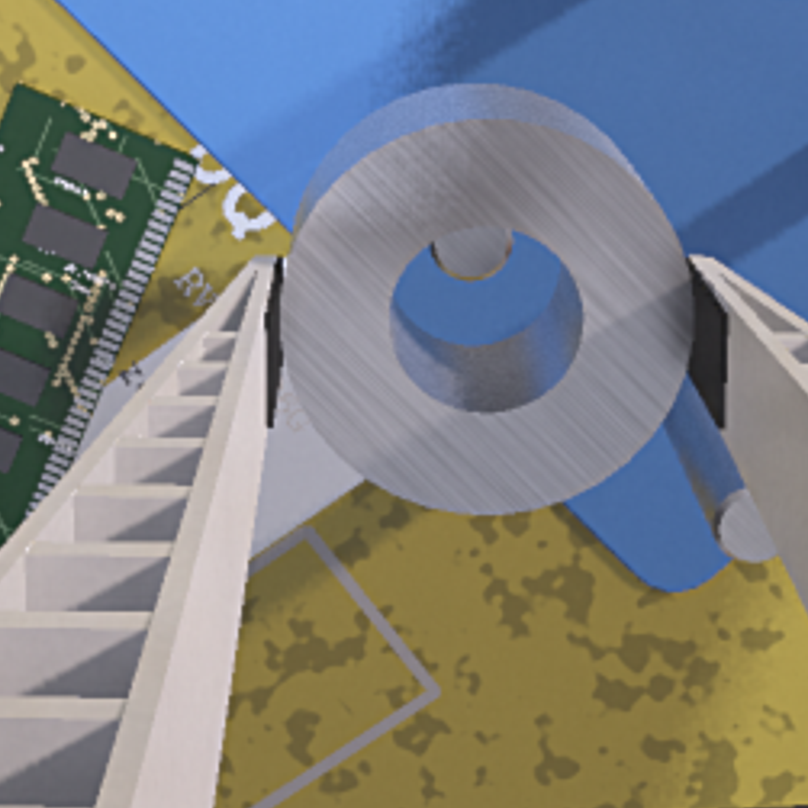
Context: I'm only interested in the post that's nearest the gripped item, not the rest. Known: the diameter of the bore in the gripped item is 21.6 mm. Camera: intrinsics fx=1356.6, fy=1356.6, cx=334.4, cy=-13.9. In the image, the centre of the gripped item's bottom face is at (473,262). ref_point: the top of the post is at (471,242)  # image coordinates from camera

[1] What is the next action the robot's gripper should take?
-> It's lined up and straight, so slide it straight on.
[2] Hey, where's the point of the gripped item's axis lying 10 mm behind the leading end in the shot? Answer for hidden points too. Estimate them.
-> (479,291)
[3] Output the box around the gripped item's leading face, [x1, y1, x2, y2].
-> [291, 83, 657, 435]
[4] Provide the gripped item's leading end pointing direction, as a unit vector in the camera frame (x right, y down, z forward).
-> [0.03, -0.14, 0.99]
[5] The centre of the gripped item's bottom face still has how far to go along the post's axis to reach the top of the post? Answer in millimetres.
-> 4.0 mm
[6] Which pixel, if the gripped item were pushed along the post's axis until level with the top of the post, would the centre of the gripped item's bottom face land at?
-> (470,252)
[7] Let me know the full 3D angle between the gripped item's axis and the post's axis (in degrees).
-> 0.1
